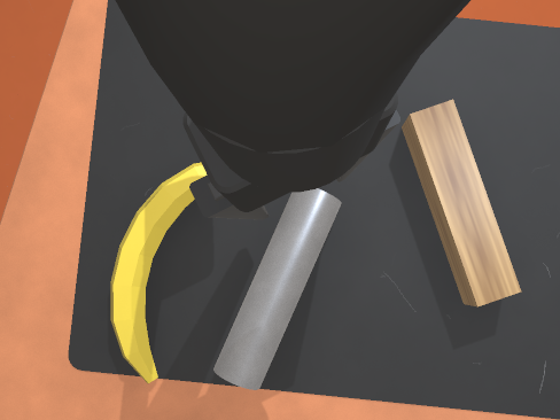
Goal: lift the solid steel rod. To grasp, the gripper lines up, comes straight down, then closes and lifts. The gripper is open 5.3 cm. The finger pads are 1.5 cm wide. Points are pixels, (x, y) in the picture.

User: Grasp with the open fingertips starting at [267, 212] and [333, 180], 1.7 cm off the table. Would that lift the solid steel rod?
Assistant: No
